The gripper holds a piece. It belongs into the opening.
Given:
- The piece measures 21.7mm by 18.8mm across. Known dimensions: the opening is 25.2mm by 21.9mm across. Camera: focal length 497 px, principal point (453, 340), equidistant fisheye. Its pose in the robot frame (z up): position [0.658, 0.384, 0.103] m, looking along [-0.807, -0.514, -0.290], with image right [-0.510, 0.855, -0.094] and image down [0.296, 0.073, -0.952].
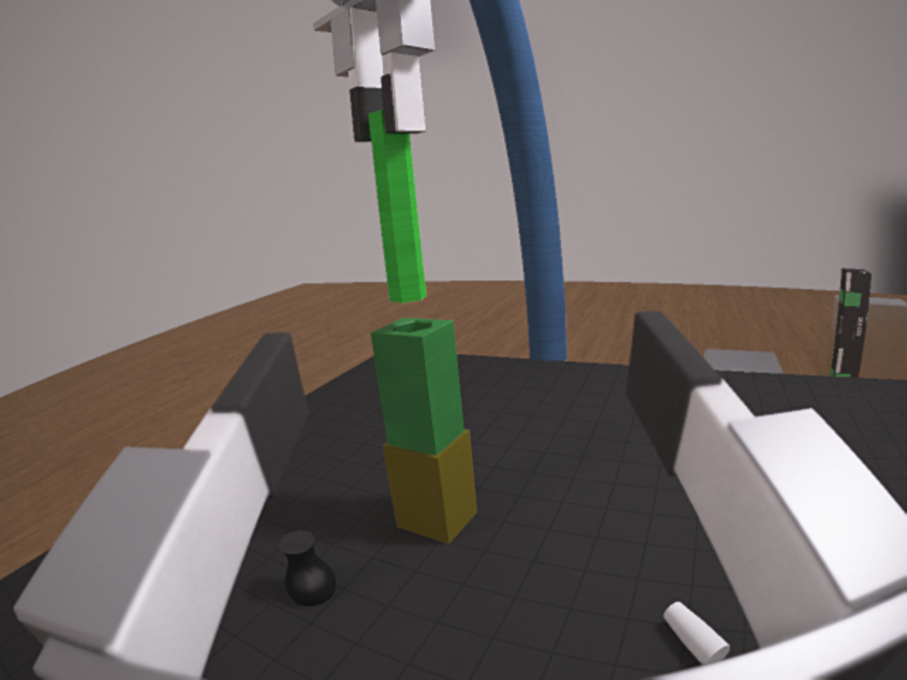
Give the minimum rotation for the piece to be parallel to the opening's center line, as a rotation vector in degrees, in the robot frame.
[0, 0, 0]
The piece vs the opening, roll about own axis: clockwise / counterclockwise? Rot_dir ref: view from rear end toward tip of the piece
Clockwise
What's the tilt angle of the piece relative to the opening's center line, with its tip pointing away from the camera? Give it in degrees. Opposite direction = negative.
0
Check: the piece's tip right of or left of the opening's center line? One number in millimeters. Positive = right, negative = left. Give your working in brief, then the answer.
Tip at (408, 298), opening at (412, 326)
Gap along the axis ≈ 16.7 mm
Pushed straight in, it lands at (411, 326)
Its miss has a component of 0.6 px left
Scale that way ≈ 1.73 px/mm
Offset = 0.6 / 1.73 = 0.3 mm
So: -0.3
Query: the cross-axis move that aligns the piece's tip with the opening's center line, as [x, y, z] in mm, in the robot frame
[-1.4, -0.6, 0.0]
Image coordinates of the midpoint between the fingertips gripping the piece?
(389, 136)
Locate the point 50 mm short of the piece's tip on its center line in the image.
(398, 210)
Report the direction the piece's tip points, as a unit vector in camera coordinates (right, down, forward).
[0.09, 0.95, 0.29]
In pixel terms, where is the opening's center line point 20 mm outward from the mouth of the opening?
(408, 292)
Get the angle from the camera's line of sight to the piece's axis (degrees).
78°
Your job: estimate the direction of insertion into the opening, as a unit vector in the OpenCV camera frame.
[0.09, 0.95, 0.29]
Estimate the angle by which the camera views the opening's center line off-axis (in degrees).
75°
